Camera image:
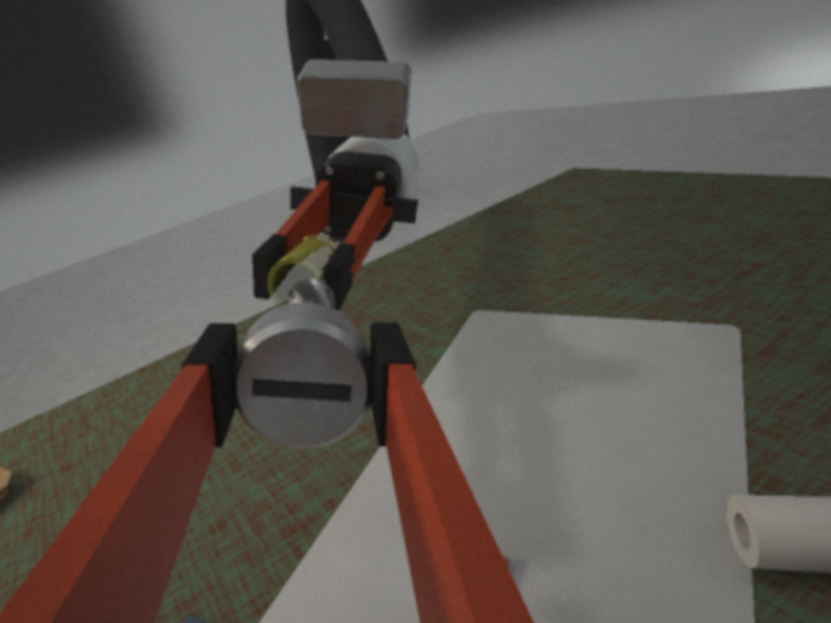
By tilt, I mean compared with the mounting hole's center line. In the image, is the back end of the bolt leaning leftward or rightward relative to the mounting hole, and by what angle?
Rightward, 10.1°
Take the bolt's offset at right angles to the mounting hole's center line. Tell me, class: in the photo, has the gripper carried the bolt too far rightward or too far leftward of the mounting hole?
It has carried it too far rightward.
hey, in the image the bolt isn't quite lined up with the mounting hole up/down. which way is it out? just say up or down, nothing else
down
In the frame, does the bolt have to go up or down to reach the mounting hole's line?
It has to go up in the frame.
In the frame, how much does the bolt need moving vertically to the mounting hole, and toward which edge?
1.1 mm, toward the top edge
